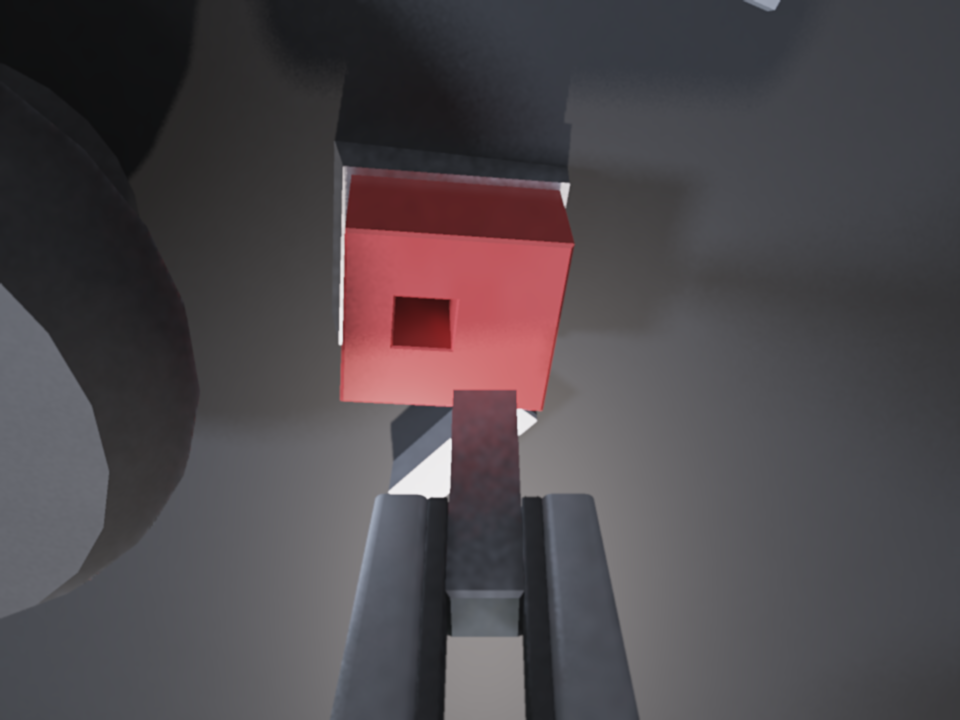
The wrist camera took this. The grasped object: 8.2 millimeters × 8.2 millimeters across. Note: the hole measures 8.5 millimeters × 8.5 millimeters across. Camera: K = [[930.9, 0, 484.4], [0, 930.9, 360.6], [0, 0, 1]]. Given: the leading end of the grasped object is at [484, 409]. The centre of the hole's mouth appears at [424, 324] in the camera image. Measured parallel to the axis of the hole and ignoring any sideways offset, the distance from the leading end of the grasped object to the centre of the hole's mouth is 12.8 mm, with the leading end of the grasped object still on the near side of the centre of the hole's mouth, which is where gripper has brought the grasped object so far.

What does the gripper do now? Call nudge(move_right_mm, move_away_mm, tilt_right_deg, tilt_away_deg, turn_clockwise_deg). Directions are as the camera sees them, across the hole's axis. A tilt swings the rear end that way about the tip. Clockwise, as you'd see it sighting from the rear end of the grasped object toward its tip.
nudge(-7.7, -5.3, 3, -3, 6)
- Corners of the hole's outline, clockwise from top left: [395, 297], [457, 300], [451, 350], [392, 346]
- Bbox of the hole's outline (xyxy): [392, 297, 457, 350]
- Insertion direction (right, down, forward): [-0.06, -0.60, 0.80]
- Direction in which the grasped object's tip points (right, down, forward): [0.00, -0.65, 0.76]
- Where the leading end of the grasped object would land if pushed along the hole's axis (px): [479, 352]
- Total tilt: 5 degrees
